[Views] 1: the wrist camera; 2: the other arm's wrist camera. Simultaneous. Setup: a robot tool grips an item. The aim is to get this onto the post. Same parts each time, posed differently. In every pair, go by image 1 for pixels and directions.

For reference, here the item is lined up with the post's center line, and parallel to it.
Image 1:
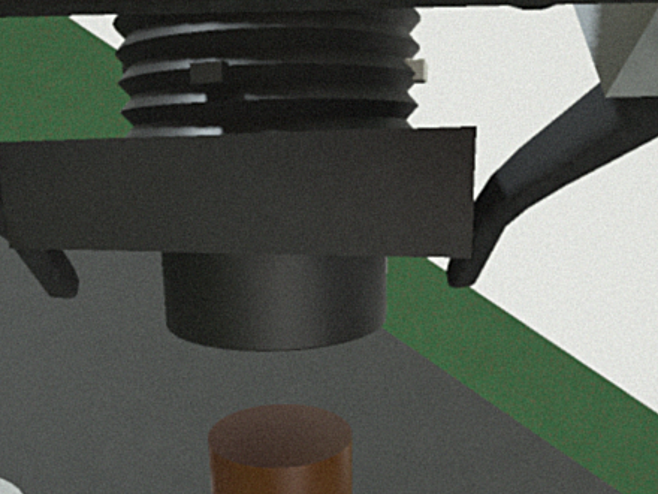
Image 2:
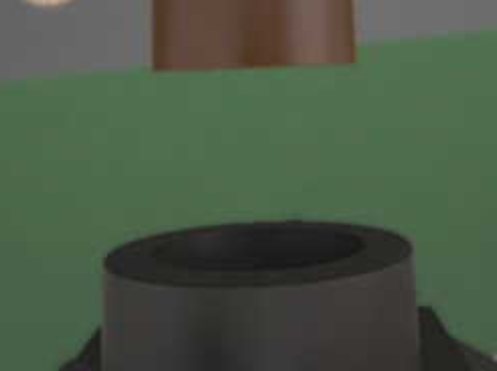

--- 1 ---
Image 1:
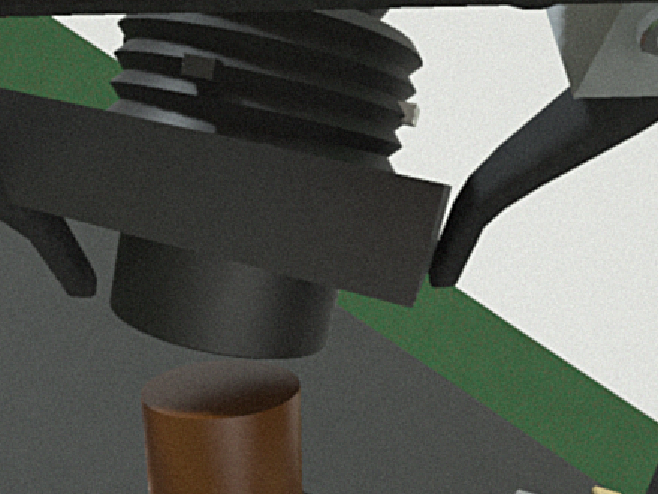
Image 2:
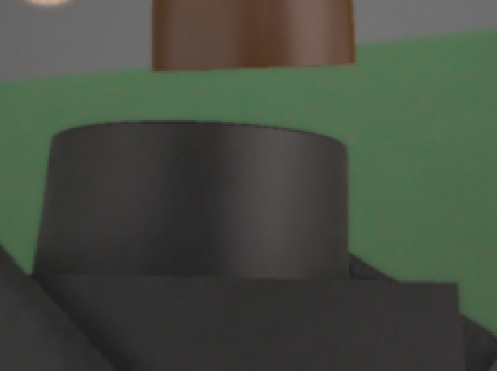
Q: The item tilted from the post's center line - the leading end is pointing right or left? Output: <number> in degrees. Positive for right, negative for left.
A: -13

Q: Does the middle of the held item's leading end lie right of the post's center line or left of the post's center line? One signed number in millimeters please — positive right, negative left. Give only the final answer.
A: +0.5
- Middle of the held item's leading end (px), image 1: [221, 319]
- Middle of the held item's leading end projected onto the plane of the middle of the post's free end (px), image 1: [223, 370]
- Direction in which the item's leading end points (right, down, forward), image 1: [-0.21, 0.95, 0.23]
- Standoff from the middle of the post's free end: 8.4 mm
